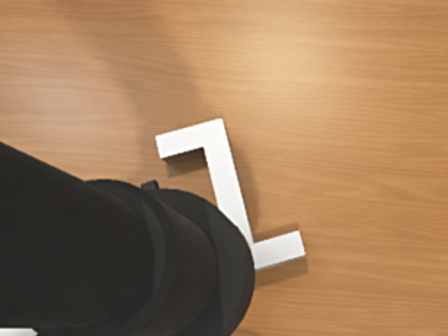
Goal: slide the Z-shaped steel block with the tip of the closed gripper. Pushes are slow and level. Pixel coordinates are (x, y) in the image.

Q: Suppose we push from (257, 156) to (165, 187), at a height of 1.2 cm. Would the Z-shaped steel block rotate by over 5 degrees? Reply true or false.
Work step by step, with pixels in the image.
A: In the image, it goes mostly left.
The center of mass is at (230, 196).
The push's line passes above the center of mass.
Pushing left, above the center of mass, turns it counterclockwise.
Answer: true
